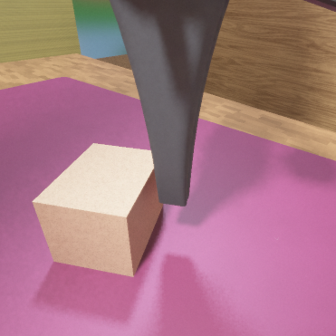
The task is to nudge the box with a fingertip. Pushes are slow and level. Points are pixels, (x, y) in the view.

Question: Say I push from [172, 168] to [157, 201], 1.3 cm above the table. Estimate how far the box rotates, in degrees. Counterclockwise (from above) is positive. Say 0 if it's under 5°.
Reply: -21
